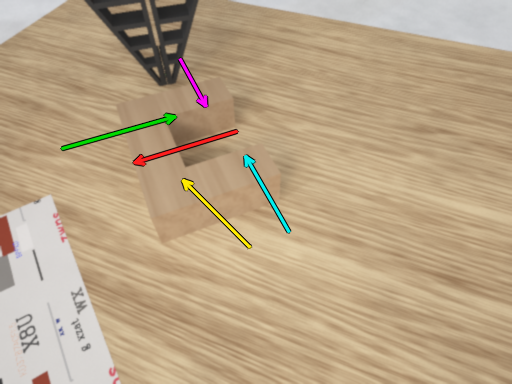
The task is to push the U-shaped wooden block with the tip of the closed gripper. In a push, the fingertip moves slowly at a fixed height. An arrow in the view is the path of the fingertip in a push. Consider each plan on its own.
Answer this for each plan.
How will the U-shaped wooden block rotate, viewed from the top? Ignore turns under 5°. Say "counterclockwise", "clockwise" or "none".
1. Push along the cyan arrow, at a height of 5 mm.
counterclockwise
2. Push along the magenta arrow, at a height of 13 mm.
clockwise
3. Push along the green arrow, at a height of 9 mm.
clockwise
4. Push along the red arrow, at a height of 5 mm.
counterclockwise
